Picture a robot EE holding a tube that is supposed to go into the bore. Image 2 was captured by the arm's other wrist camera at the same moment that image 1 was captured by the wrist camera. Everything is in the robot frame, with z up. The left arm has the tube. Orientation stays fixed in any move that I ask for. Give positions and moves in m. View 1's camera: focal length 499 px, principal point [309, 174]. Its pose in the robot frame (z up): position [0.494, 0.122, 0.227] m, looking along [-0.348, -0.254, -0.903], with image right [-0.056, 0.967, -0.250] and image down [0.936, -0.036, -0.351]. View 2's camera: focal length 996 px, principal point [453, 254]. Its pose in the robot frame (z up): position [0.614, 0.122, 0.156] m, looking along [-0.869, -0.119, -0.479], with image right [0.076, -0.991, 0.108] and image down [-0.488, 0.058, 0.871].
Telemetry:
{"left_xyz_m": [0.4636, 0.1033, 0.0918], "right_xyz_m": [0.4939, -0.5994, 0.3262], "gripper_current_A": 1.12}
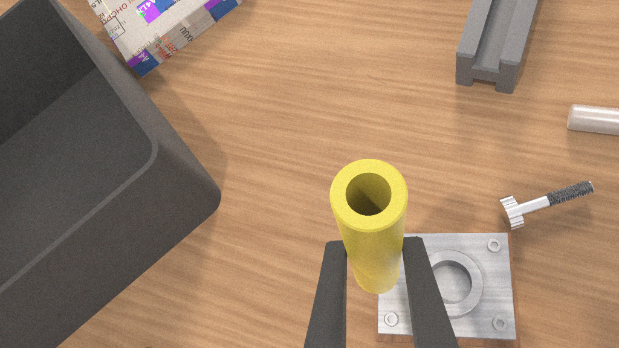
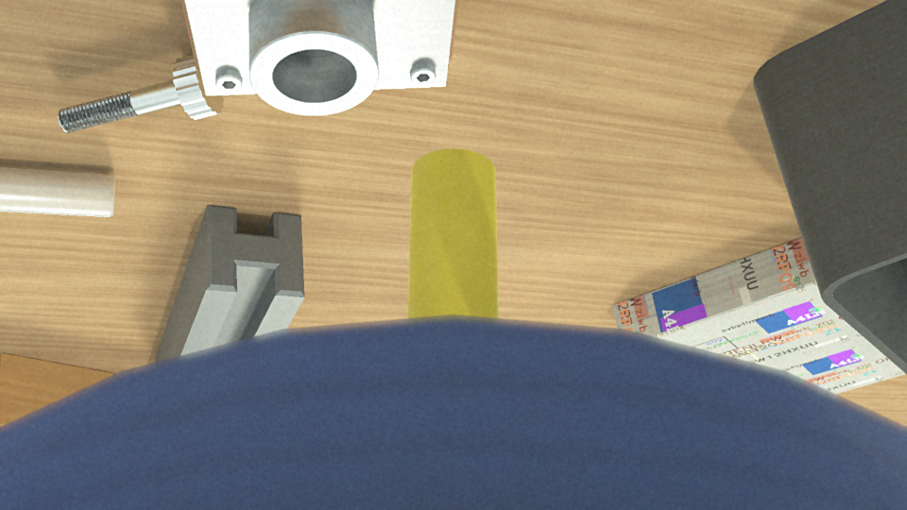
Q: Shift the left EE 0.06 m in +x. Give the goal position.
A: [0.5236, 0.1033, 0.0918]
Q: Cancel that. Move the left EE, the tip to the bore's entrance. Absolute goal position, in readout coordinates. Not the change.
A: [0.4630, 0.1272, 0.0683]
